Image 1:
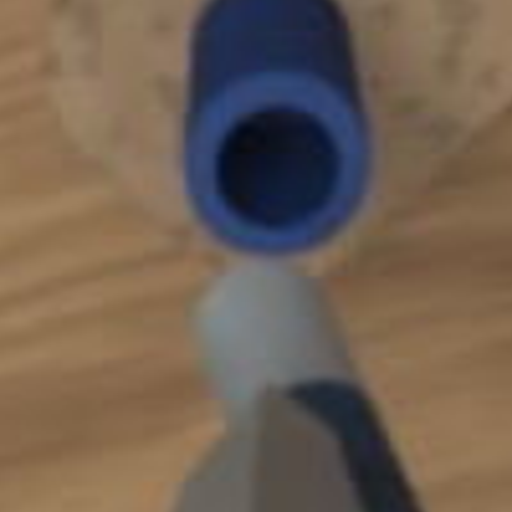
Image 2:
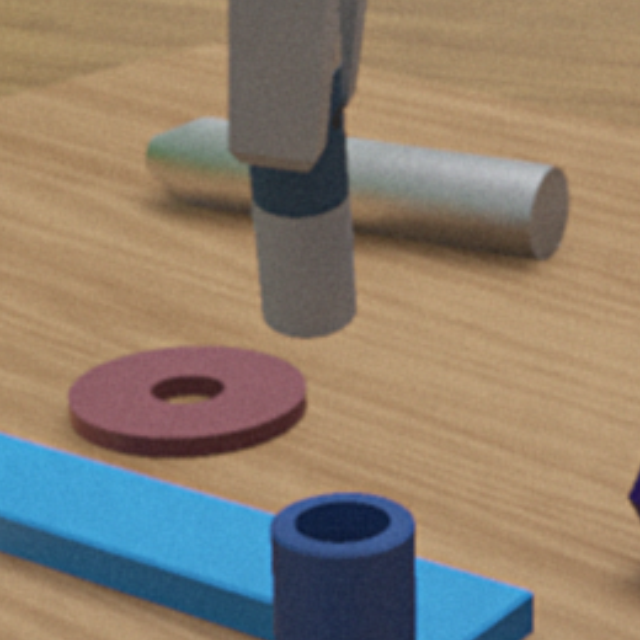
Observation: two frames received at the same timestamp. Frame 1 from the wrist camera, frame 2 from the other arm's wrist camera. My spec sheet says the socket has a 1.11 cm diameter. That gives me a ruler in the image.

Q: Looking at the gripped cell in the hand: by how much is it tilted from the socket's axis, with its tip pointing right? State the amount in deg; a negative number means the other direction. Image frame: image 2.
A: 1.9

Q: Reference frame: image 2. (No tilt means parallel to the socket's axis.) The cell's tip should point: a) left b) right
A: a

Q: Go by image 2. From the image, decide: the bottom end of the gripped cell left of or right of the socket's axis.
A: left

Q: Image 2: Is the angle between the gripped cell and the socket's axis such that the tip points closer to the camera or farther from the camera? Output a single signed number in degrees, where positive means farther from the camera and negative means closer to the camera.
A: 15.4

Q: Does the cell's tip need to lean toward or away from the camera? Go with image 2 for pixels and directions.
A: It needs to lean toward the camera.

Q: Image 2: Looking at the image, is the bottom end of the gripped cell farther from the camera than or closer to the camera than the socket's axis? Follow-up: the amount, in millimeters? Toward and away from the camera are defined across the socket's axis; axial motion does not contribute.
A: 0.4 mm farther
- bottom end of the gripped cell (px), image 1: x=259, y=316
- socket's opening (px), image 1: x=276, y=168
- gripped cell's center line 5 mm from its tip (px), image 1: x=273, y=352
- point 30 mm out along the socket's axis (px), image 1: x=284, y=313
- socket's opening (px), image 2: x=342, y=521
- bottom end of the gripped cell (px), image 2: x=309, y=313
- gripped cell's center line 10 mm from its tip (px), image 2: x=304, y=238
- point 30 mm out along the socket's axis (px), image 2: x=335, y=272
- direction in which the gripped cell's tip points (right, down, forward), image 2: [0.02, 0.81, 0.59]
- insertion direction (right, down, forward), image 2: [0.01, 0.94, 0.35]
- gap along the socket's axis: 25.2 mm
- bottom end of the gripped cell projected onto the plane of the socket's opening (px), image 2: x=316, y=521
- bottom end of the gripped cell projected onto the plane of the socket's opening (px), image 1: x=255, y=195

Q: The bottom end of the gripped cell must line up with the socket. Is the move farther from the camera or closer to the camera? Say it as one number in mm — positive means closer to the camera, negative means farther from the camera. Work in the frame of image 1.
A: 2.2

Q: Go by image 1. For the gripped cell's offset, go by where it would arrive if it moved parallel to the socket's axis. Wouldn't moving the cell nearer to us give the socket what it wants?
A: Yes

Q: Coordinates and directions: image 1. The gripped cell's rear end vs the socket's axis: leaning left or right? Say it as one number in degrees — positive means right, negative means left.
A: 11.8

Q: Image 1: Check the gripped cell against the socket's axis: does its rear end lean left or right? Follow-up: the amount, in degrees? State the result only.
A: 11.8° right
